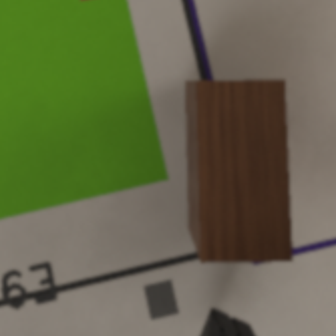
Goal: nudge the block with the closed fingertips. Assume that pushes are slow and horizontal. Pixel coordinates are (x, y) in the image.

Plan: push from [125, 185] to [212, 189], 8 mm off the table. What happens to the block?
It slides, and turns counterclockwise by about 40° (seen from above).
